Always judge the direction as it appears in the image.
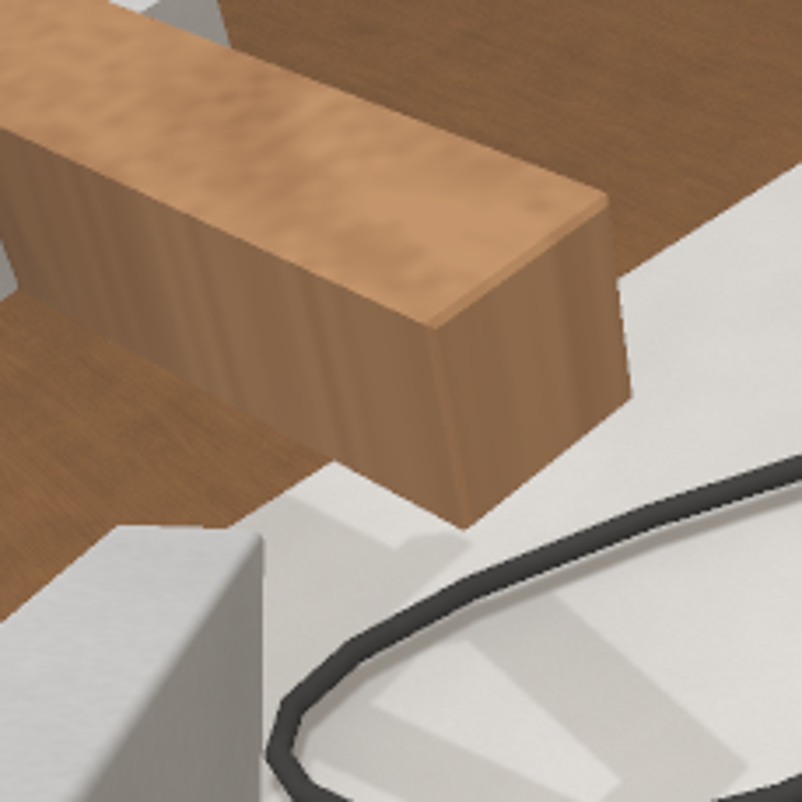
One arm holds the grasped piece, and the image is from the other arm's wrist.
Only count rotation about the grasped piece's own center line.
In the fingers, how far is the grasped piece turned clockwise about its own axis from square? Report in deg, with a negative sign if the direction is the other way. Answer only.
2.1
